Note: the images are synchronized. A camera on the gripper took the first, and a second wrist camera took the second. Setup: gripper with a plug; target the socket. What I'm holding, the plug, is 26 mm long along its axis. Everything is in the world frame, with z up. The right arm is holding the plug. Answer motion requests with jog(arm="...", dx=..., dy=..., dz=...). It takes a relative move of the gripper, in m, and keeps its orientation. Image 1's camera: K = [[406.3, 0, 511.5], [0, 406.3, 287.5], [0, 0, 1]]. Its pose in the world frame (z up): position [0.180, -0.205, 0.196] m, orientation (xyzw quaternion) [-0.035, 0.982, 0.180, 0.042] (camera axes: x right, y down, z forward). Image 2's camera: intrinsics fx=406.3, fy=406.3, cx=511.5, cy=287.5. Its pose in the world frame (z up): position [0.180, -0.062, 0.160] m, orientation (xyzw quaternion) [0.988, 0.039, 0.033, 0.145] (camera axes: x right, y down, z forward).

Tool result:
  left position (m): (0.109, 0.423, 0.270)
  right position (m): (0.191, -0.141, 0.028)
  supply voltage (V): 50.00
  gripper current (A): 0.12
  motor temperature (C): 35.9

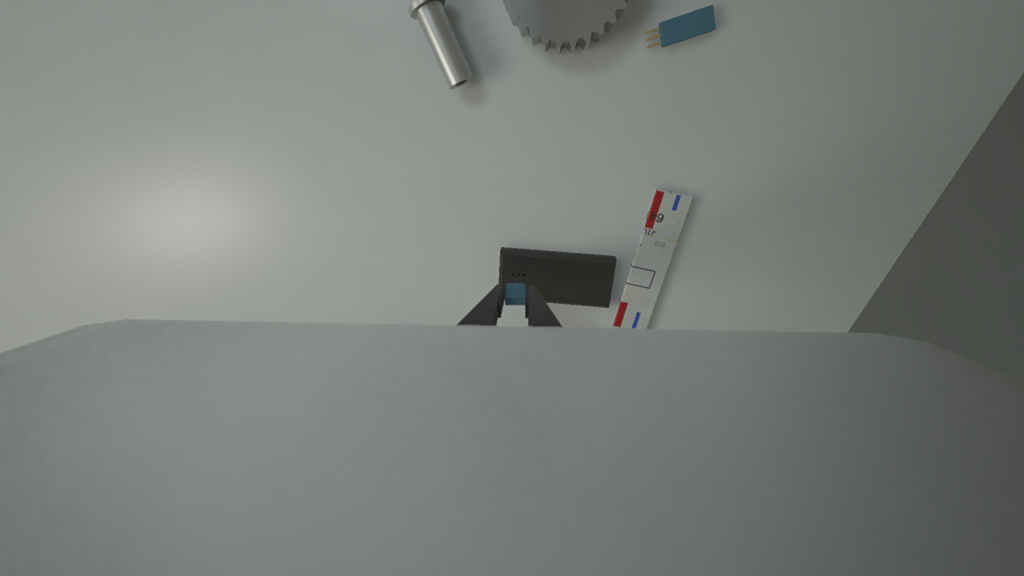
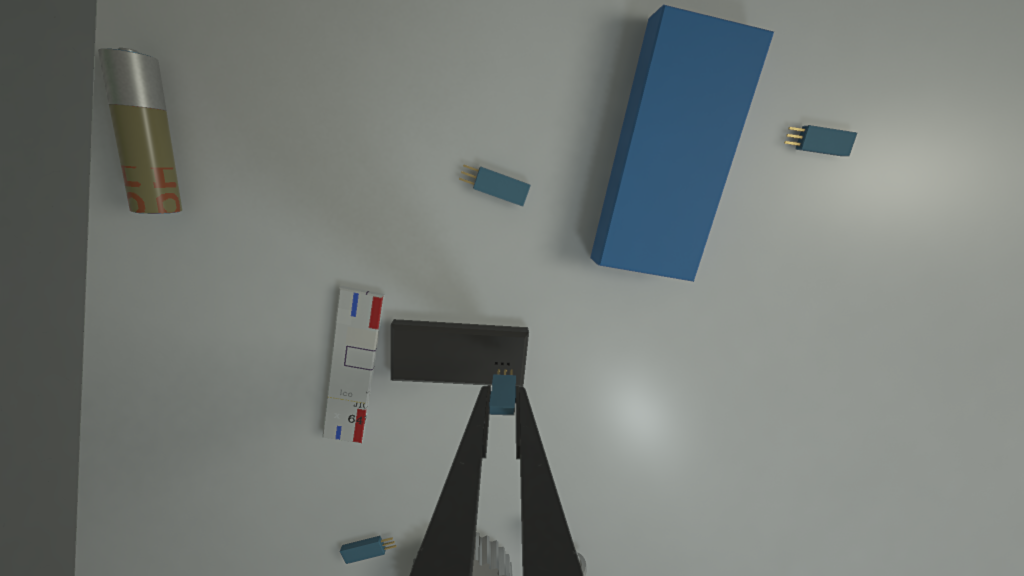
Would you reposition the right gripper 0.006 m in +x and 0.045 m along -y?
jog(arm="right", dx=0.006, dy=-0.045, dz=0.000)
